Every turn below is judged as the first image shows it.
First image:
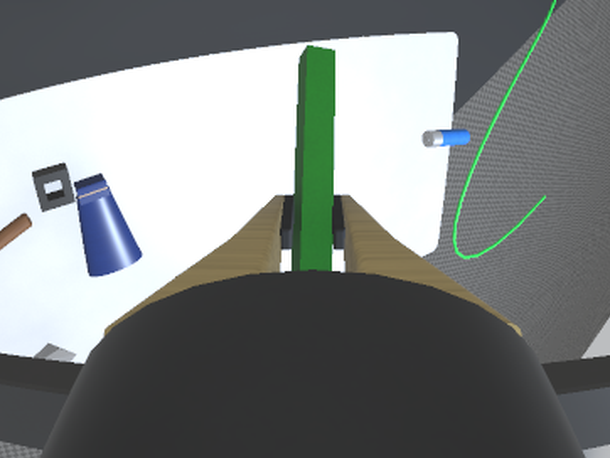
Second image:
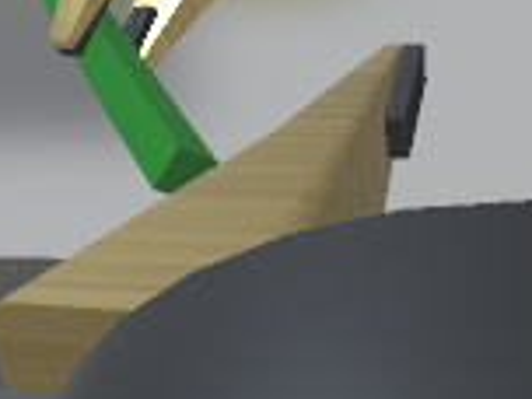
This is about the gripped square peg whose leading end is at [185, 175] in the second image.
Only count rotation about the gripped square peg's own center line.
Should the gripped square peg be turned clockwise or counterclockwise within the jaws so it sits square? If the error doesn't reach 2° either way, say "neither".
counterclockwise
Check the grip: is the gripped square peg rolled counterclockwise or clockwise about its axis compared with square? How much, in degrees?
clockwise, 18°
